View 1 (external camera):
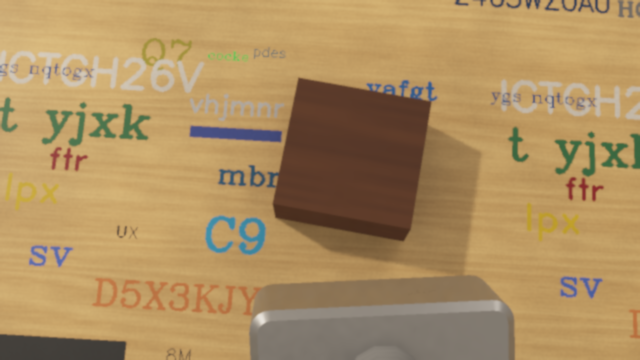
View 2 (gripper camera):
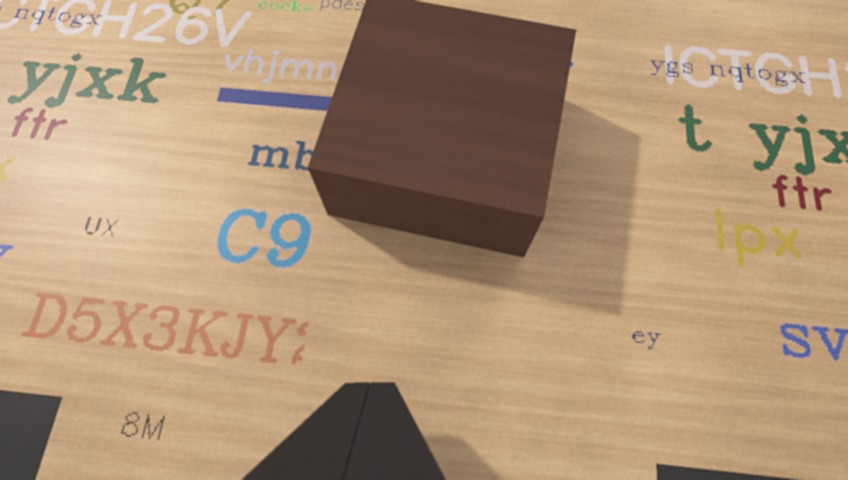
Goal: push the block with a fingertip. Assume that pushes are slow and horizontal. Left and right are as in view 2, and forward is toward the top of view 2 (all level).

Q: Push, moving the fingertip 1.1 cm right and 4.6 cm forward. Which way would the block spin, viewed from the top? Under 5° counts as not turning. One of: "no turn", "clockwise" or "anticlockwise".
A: no turn
